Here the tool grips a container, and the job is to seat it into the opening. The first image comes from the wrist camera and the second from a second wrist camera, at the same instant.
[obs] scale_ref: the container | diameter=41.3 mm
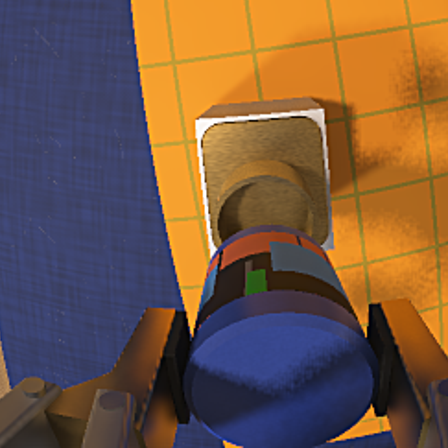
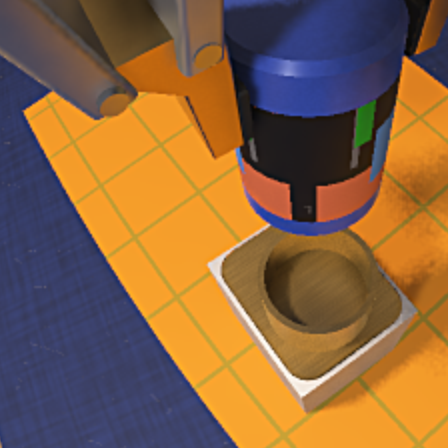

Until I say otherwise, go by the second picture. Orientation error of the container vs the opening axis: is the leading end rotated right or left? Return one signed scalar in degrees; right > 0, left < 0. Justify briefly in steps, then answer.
Leading end at (311,178)
50 mm back along its center line: (309,49)
If it were straight, that would be at (307,57)
The difference has a component of 2.3 px right
At about 4.56 px/mm, that's 2.3 / 4.56 = 0.5 mm
Its back end leans asin(0.5 / 50) = 1° that way, so its leading end points left
So: -1

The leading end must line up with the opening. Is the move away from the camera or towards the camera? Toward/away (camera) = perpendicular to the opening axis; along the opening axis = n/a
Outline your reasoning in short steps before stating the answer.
The second picture: leading end at (311,178), opening at (317,275)
The first picture: leading end at (269,279), opening at (265,225)
Let g be the gap along the axis, d the offset away from the second picture's camera, and s the offset to the right in the second picture
s ≈ -1.4 mm
In the second picture it looks 28.8 mm out along the axis: 0.35 g + 0.94 d + 0.01 s = 28.8
In the first picture it looks 18.5 mm out along the axis: 0.35 g - 0.81 d + 0.47 s = 18.5
Solving: g = 67.5 mm, d = 5.5 mm
So: Towards

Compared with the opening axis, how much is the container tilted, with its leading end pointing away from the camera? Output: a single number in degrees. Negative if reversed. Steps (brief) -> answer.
Leading end at (311,178)
50 mm back along its center line: (309,49)
If it were straight, that would be at (307,57)
The difference has a component of 7.9 px away from the camera
At about 3.12 px/mm, that's 7.9 / 3.12 = 2.5 mm
Its back end leans asin(2.5 / 50) = 3° that way, so its leading end points towards the camera
So: -3
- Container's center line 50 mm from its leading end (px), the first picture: (279,363)
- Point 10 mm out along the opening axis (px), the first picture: (265,233)
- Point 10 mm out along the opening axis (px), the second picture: (317,266)
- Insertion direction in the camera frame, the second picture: [0.05, 0.49, 0.87]
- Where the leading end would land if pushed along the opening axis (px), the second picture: (314,263)
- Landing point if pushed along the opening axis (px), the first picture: (268,215)
